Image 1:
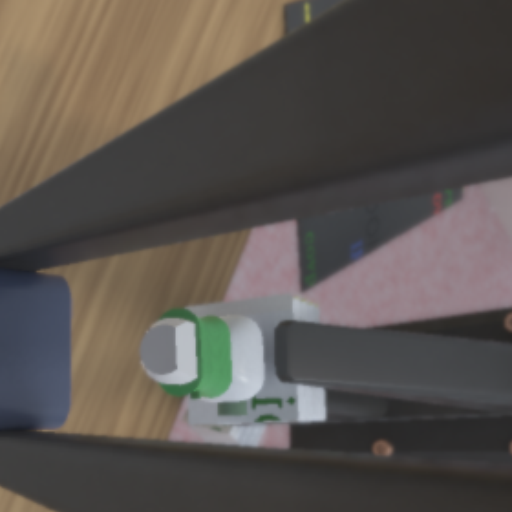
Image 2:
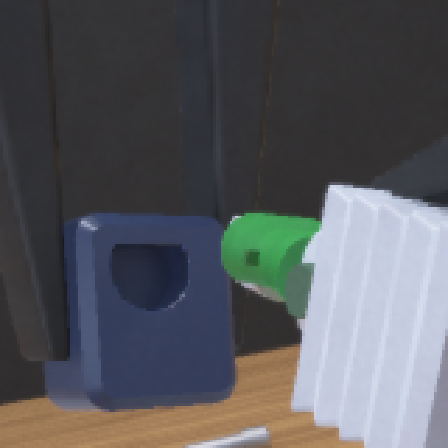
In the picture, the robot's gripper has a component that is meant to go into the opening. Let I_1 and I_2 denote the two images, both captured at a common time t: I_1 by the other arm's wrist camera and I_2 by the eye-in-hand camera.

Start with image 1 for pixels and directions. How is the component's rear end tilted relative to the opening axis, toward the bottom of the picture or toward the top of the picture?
down
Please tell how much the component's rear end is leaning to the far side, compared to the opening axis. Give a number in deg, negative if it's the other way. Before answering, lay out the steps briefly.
Tip at (162,349)
50 mm back along its center line: (267,365)
If it were straight, that would be at (339,358)
The difference has a component of 64.5 px to the far side
At about 4.4 px/mm, that's 64.5 / 4.4 = 14.7 mm
Its rear end leans asin(14.7 / 50) = 17° that way, so its tip points to the near side
=> +17
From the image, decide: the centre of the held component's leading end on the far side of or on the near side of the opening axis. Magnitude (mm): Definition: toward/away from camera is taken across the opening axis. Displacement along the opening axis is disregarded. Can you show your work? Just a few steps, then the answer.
Image 1: tip at (162,349), opening at (46,363)
Image 2: tip at (255,240), opening at (151,268)
Let g be the gap along the axis, d the offset away from image 1's camera, and s the offset downward in image 1
s ≈ -3.0 mm
In image 1 it looks 18.7 mm out along the axis: 0.78 g - 0.63 d - 0.01 s = 18.7
In image 2 it looks -0.8 mm across the axis (down is positive): 0.99 d - 0.12 s = -0.8
Solving: g = 23.0 mm, d = -1.2 mm
=> near side, 1.2 mm
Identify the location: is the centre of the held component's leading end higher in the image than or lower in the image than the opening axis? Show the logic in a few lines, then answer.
Tip at (162,349), opening at (46,363)
Gap along the axis ≈ 23.1 mm
Pushed straight in, it lands at (52,343)
Its miss has a component of 20.2 px toward the top of the picture
Scale that way ≈ 6.82 px/mm
Offset = 20.2 / 6.82 = 3.0 mm
=> higher
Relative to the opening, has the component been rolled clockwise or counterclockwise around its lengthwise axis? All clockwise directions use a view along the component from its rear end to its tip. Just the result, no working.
clockwise
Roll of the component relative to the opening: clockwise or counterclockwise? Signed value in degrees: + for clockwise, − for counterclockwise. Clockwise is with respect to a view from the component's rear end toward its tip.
+4
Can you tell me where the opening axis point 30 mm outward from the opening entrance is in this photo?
(184,368)
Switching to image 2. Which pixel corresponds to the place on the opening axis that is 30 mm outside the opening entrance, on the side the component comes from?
(264,246)
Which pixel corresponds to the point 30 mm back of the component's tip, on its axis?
(396,300)
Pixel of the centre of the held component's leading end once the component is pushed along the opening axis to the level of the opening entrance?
(170,258)
